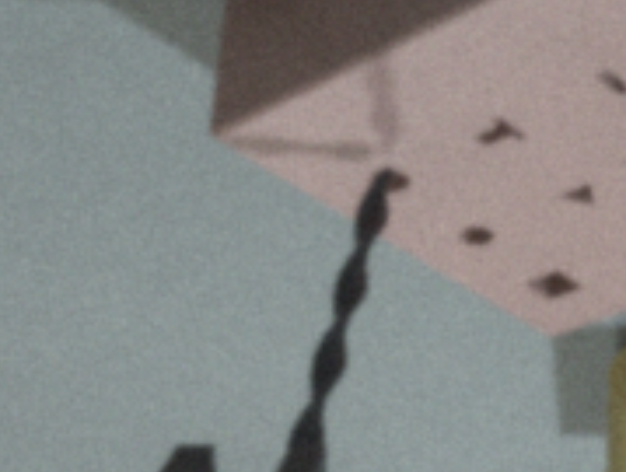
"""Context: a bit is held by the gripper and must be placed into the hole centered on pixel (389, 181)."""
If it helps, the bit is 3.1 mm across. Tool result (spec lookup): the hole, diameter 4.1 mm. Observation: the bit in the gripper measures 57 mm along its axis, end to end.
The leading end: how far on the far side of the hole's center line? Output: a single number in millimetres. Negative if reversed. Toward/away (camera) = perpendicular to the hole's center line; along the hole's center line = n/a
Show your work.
Leading end at (384, 174), hole at (389, 181)
Gap along the axis ≈ 2.2 mm
Pushed straight in, it lands at (385, 154)
Its miss has a component of 26.3 px nearer to the camera
Scale that way ≈ 5.69 px/mm
Offset = 26.3 / 5.69 = 4.6 mm
Answer: -4.6
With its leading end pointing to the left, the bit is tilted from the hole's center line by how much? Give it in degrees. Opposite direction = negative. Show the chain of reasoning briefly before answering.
Leading end at (384, 174)
20 mm back along its center line: (330, 360)
If it were straight, that would be at (373, 367)
The difference has a component of 43.2 px to the left
At about 11.56 px/mm, that's 43.2 / 11.56 = 3.7 mm
Its tail end leans asin(3.7 / 20) = 11° that way, so its leading end points to the right
Answer: -11
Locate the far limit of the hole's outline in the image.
(388, 192)
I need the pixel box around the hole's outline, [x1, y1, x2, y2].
[368, 169, 410, 192]
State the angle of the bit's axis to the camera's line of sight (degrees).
58 degrees
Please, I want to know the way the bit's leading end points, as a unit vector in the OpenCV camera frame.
[0.18, -0.85, 0.49]
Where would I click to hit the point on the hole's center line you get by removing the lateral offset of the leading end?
(388, 200)
